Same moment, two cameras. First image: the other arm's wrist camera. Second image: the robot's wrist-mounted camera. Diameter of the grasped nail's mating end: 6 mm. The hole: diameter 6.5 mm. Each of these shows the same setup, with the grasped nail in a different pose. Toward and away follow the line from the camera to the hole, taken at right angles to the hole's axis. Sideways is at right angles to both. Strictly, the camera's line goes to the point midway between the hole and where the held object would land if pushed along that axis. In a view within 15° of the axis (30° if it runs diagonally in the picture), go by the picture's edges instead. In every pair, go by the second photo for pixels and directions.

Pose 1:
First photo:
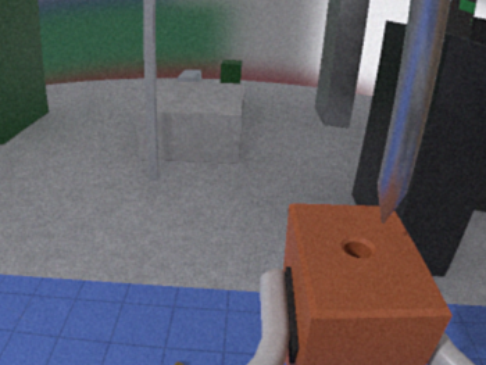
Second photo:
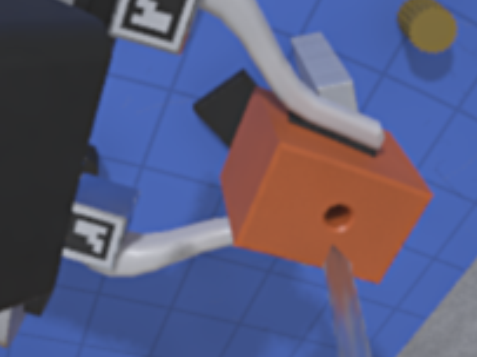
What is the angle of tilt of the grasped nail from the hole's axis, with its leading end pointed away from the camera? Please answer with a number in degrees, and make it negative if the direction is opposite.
8
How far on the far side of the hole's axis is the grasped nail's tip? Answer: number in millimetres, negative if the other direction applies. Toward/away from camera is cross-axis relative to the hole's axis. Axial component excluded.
1.1
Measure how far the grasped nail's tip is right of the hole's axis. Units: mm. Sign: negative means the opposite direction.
-3.7
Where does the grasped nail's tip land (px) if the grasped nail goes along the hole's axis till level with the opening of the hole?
(325, 227)

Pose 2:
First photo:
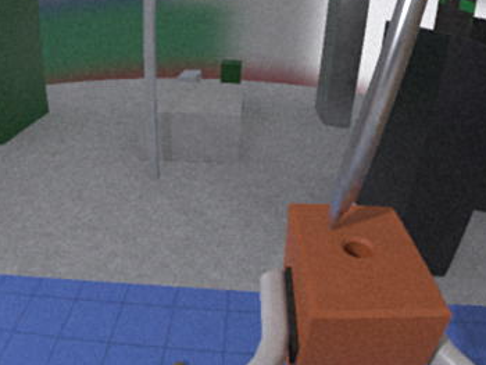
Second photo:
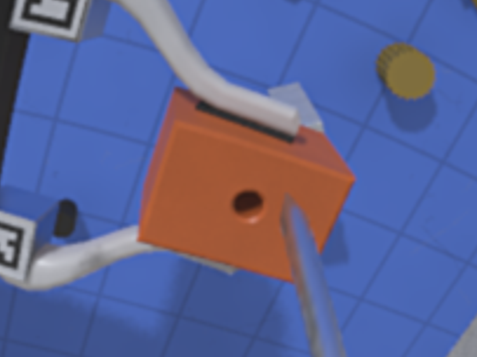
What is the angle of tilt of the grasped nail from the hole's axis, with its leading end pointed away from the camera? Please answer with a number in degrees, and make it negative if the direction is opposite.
-16
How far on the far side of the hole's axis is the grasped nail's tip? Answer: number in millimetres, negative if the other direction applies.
-0.2
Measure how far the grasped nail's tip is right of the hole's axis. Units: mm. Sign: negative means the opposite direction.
8.4
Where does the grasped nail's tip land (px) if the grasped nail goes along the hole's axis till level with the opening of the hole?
(286, 193)

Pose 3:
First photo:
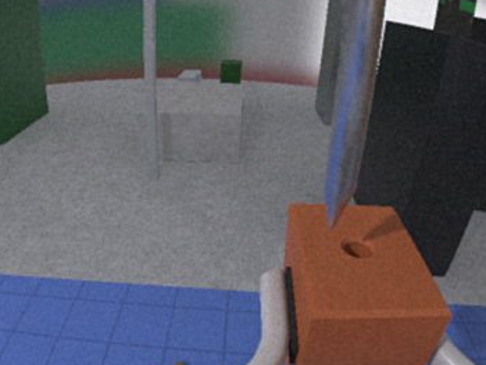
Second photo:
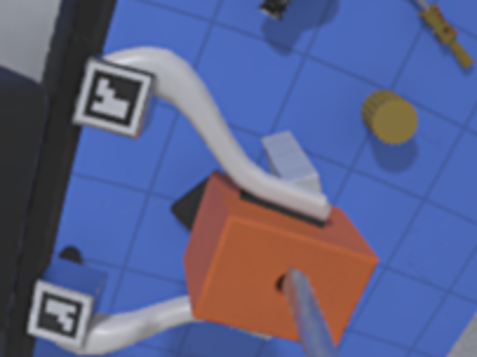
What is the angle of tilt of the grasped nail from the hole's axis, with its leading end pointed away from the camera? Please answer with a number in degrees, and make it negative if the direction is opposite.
1
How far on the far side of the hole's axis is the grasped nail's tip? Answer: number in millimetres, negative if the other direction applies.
-9.7
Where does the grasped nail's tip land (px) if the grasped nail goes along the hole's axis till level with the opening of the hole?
(282, 251)

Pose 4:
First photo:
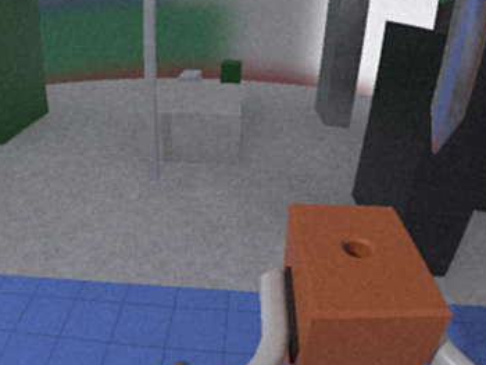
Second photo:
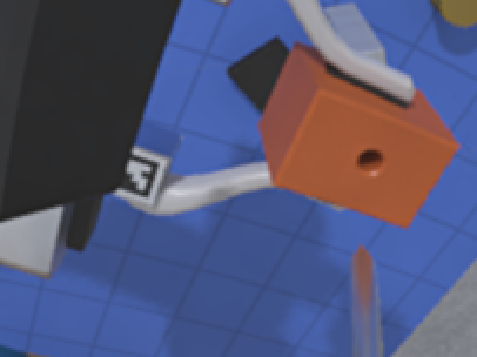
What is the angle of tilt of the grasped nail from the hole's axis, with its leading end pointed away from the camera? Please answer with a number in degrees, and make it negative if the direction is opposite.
11
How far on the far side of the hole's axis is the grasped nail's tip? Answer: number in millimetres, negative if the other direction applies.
3.9
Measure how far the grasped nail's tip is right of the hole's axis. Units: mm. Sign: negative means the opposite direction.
-9.8
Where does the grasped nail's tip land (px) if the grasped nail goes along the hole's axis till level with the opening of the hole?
(339, 188)

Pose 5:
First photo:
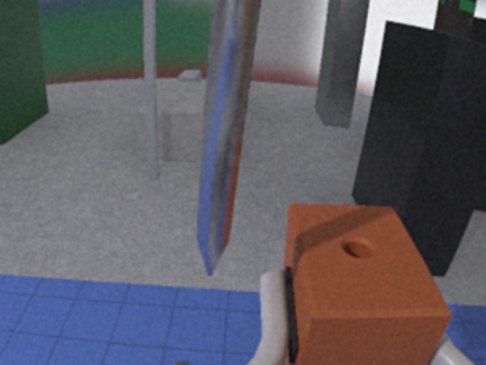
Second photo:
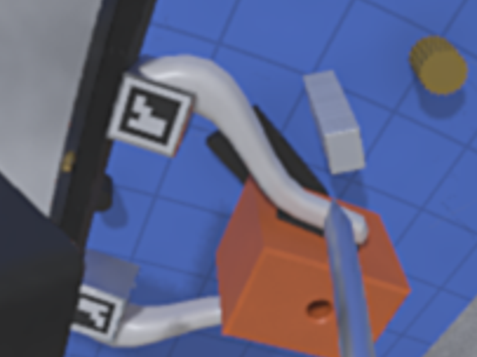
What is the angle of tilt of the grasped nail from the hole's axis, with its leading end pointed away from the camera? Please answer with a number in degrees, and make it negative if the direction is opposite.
-4
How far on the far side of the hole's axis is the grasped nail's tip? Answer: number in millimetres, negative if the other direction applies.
-32.3
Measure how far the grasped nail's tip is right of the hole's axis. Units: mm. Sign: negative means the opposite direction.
10.2
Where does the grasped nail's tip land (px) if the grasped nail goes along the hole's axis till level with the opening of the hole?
(331, 195)

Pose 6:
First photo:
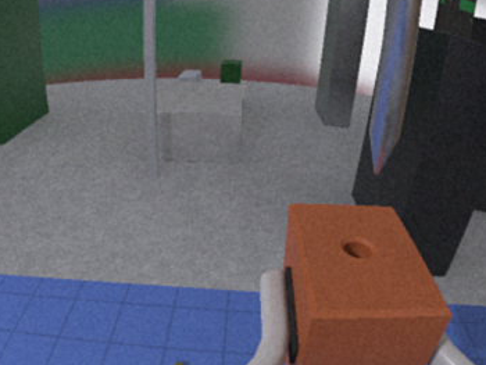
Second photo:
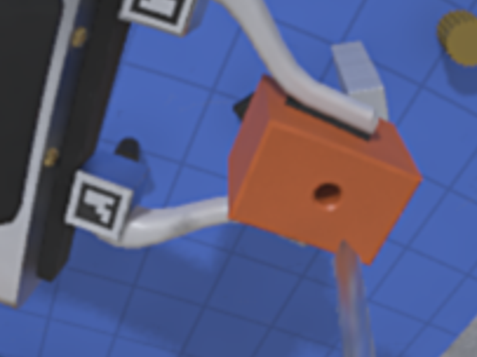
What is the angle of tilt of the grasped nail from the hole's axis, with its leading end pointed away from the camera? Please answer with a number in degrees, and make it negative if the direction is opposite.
3
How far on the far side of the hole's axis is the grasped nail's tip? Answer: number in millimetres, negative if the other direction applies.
2.5
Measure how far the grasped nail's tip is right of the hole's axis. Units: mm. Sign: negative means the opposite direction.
1.0
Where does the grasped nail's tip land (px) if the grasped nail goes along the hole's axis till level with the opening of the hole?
(334, 204)
